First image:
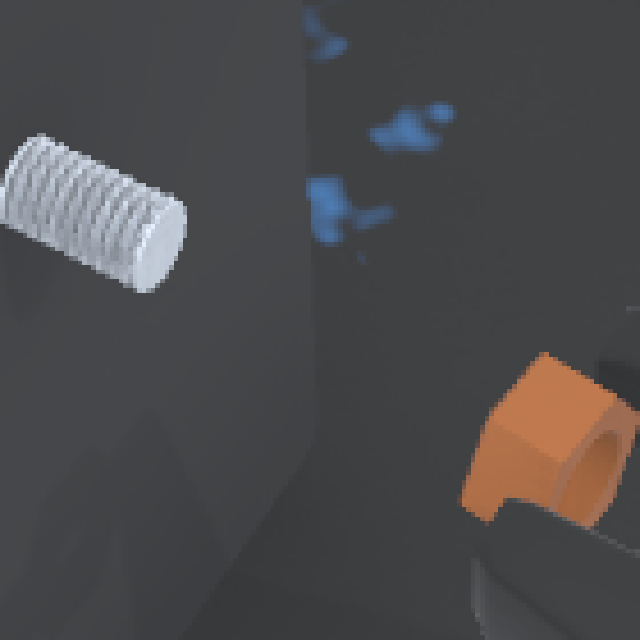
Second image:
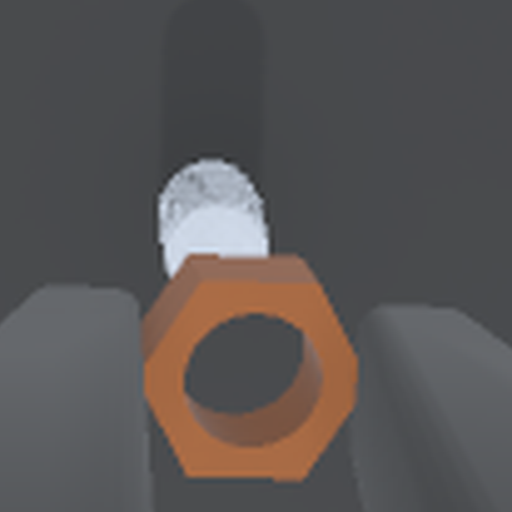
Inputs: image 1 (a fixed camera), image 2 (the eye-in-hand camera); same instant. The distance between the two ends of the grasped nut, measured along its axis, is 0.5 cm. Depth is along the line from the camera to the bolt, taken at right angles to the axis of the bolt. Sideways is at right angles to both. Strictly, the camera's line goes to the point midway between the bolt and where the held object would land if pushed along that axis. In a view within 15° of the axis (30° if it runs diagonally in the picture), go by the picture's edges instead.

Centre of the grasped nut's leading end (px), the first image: (511, 435)
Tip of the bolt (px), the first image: (162, 247)
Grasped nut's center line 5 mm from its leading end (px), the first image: (586, 482)
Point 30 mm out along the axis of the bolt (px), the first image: (617, 471)
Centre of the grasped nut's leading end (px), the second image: (236, 349)
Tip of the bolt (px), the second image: (216, 254)
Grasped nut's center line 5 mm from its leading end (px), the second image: (252, 380)
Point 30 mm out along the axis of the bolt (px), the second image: (240, 419)
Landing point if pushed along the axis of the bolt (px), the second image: (218, 228)
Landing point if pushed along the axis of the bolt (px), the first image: (163, 263)

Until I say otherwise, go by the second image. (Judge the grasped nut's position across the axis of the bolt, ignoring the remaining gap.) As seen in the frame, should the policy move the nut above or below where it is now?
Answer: Below

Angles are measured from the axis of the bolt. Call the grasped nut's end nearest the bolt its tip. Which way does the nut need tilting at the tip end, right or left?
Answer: Right

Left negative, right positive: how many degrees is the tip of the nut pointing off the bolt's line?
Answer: -6.1°

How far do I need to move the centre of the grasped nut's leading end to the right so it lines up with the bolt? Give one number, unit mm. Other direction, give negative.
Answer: -0.1
